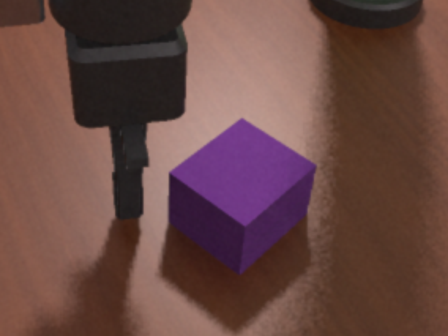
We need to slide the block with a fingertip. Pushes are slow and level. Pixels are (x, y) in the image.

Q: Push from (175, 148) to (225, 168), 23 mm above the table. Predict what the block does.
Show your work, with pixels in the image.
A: In the image, it goes mostly right.
The center of mass is at (240, 194).
The push's line passes above the center of mass.
Pushing right, above the center of mass, turns it clockwise.
Answer: It slides, and turns clockwise by about 15° (seen from above).
